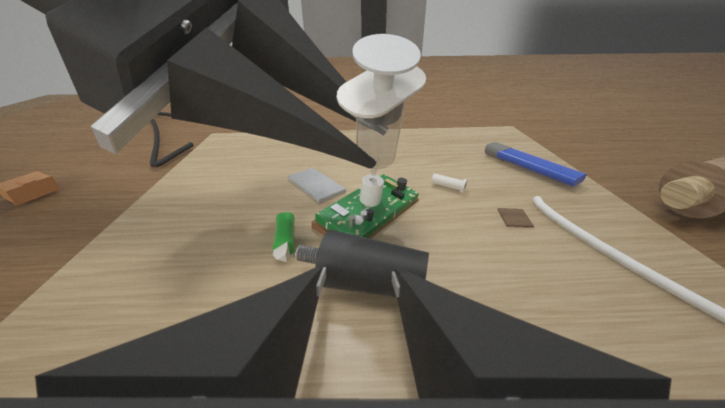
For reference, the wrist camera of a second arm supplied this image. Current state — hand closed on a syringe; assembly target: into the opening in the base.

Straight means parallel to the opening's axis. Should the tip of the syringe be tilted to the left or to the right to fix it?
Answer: The tip should be tilted to the left.
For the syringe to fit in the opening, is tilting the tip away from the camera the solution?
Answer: No
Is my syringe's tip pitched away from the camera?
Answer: Yes.
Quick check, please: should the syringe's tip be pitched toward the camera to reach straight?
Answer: Yes
